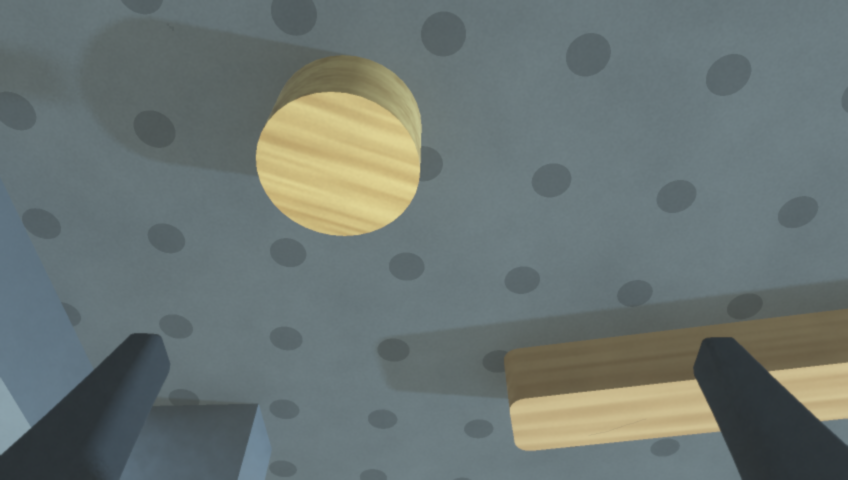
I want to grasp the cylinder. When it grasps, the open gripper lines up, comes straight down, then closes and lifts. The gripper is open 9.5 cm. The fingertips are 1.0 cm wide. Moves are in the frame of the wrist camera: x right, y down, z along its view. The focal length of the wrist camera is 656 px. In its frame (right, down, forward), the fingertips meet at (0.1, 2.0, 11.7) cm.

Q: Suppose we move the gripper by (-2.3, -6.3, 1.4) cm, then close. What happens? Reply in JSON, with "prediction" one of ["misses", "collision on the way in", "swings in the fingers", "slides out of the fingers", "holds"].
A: {"prediction": "misses"}

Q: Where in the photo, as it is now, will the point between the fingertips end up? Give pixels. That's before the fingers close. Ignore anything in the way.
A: (317, 26)
